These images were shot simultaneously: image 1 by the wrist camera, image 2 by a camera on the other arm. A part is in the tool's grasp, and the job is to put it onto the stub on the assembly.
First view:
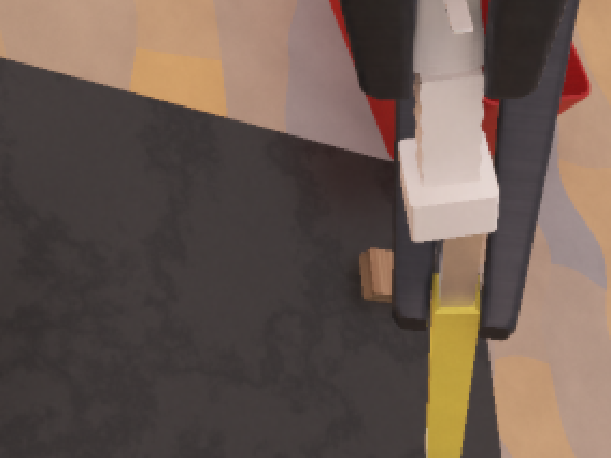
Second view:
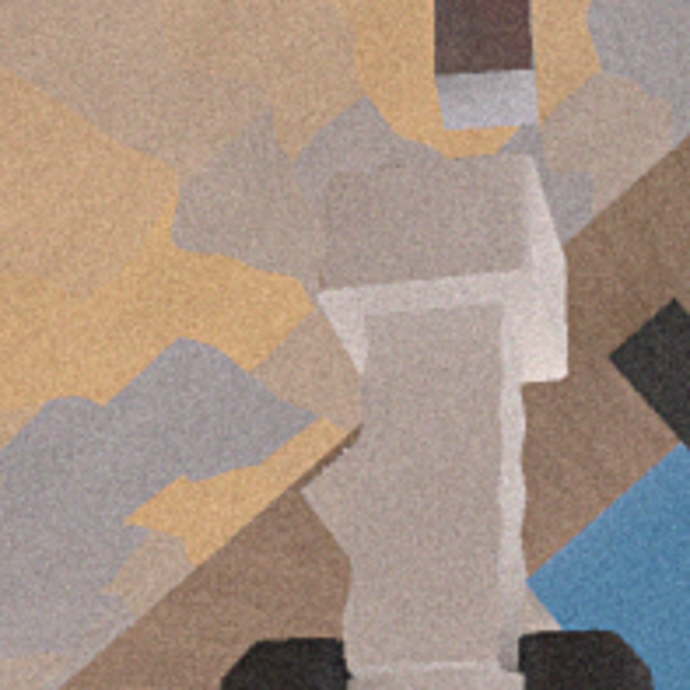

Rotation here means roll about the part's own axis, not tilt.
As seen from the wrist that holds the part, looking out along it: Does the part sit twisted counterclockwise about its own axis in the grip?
yes

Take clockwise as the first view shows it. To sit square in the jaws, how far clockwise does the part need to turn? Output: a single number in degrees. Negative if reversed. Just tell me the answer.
+7.7

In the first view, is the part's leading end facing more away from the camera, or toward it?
away
